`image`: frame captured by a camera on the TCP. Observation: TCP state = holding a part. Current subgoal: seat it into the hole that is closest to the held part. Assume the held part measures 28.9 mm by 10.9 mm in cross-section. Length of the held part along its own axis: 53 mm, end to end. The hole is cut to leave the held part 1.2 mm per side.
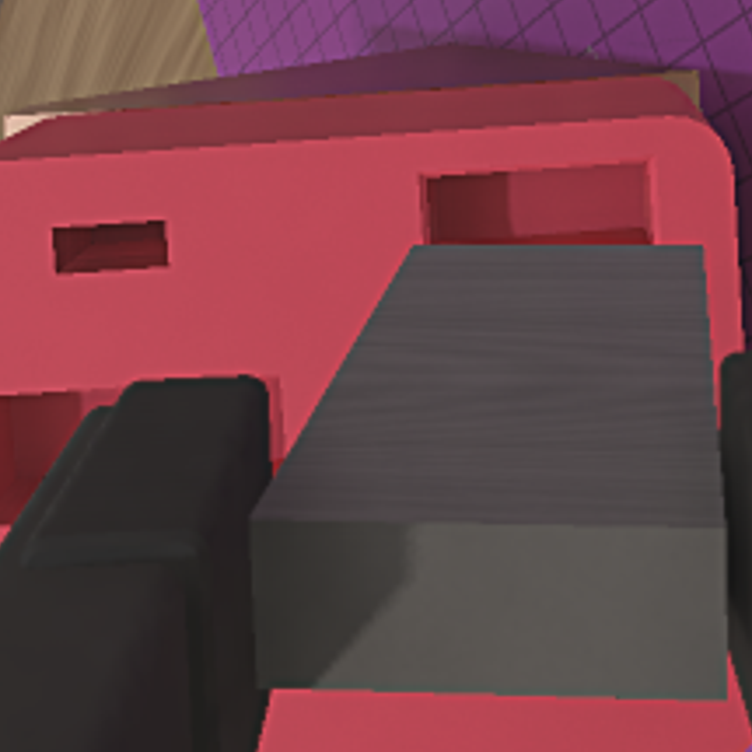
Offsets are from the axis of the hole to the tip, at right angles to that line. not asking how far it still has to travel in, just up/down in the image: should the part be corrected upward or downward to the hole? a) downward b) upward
a

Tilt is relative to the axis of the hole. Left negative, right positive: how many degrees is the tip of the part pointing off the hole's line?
6°

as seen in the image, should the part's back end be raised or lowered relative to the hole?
it should be raised.

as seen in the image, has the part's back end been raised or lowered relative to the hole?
it's been lowered.

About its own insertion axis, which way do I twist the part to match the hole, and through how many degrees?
Counterclockwise, through 2 degrees.

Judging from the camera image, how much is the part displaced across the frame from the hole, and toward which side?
1.1 mm toward the right
